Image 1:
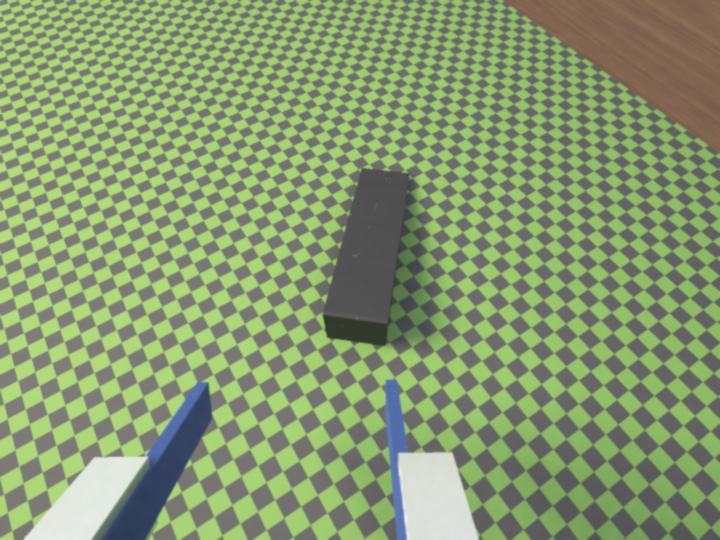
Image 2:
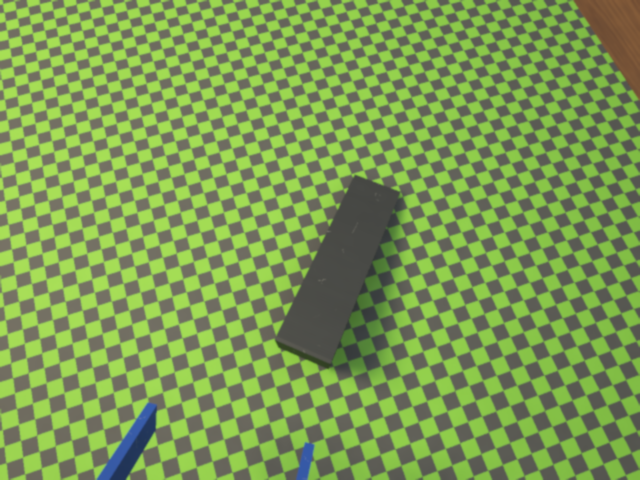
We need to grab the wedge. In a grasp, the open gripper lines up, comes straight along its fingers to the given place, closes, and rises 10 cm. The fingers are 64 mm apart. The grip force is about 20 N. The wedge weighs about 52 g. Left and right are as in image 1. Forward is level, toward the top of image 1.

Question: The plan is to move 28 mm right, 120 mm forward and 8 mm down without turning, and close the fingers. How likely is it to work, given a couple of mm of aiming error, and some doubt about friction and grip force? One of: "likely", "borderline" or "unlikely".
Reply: unlikely
